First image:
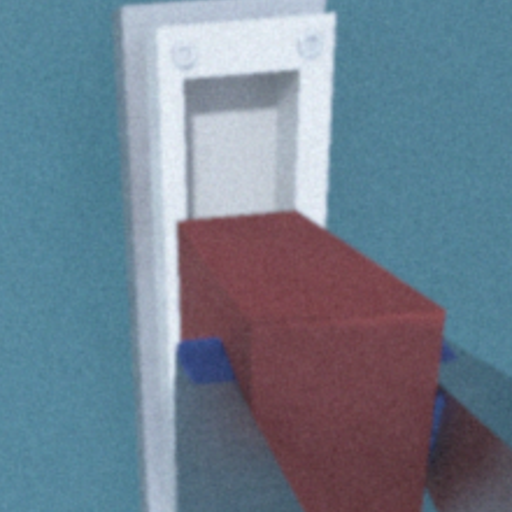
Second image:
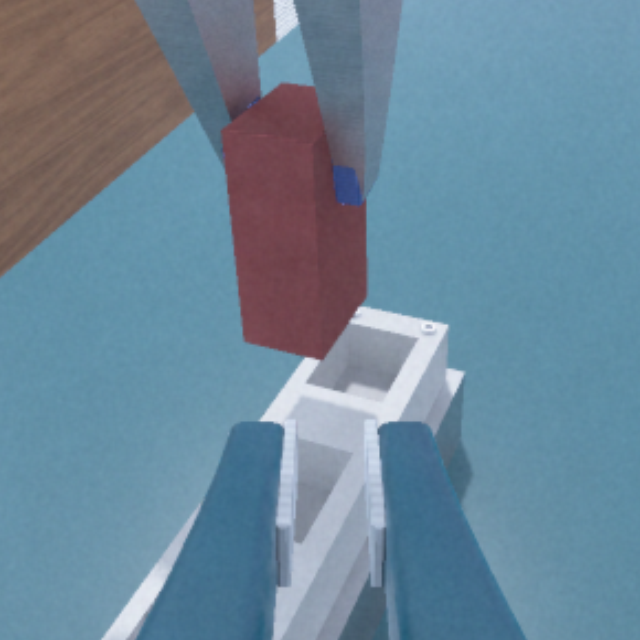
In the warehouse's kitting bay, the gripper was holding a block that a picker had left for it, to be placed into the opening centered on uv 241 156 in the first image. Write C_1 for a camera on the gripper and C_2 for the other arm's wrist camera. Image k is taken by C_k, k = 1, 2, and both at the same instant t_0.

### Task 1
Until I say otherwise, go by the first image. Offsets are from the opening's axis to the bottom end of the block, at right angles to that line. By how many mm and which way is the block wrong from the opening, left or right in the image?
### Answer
6.1 mm left
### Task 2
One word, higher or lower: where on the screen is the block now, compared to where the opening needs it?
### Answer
lower
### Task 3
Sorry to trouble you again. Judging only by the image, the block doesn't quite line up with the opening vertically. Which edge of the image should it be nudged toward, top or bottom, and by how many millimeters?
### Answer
Top, 23.8 mm
